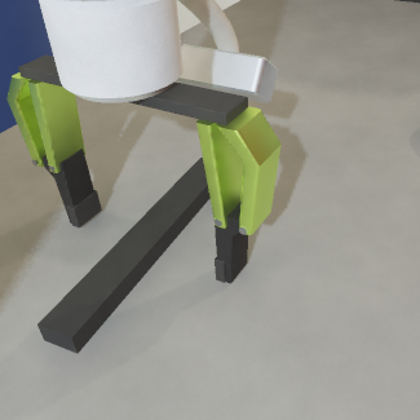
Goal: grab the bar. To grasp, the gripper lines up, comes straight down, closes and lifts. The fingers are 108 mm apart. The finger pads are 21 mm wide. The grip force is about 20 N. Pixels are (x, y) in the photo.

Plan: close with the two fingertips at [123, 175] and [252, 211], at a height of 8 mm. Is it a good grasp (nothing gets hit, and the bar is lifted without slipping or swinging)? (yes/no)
yes
